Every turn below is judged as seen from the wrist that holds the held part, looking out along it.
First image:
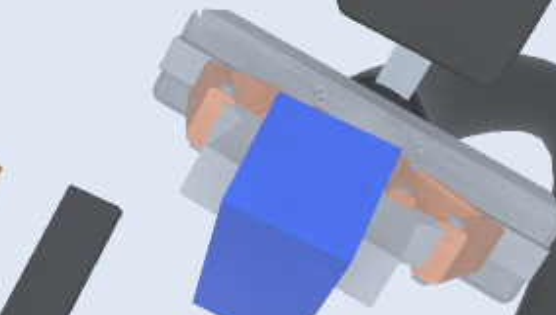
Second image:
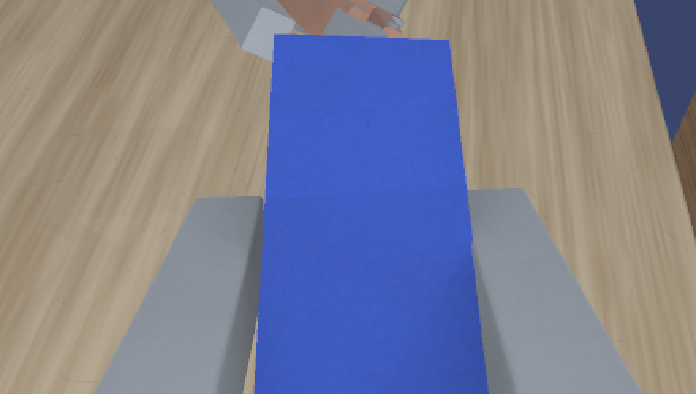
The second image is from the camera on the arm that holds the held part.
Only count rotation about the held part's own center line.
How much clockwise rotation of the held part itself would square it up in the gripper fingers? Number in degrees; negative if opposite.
-6
